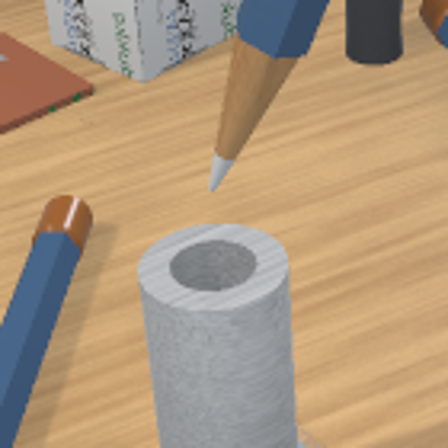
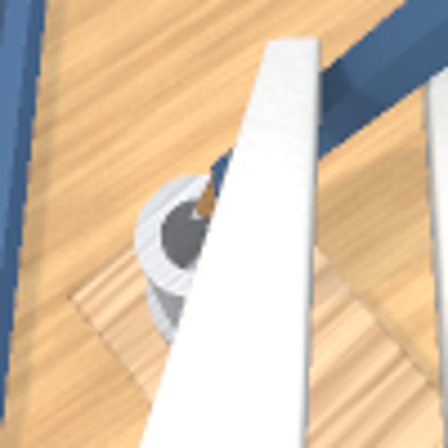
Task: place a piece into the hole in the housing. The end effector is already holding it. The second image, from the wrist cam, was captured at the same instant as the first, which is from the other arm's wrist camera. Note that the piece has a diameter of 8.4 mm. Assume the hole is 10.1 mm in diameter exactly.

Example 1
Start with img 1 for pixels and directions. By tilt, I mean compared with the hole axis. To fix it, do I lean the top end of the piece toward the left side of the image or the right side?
Left side
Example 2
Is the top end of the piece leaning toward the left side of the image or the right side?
Right side
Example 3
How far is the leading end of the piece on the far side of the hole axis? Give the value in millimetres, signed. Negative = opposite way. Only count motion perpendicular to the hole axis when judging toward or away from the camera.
-0.2
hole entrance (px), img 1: (213, 265)
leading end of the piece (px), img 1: (211, 189)
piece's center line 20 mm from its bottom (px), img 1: (271, 35)
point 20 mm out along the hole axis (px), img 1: (199, 110)
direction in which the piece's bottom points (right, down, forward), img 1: [-0.33, 0.70, 0.64]
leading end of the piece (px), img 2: (194, 216)
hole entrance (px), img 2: (196, 234)
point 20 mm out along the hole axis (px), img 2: (182, 196)
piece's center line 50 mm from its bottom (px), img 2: (326, 112)
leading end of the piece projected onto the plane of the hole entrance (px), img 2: (200, 235)
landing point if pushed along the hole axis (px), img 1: (218, 266)
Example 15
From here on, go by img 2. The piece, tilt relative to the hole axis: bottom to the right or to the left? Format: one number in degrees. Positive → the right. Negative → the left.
-22
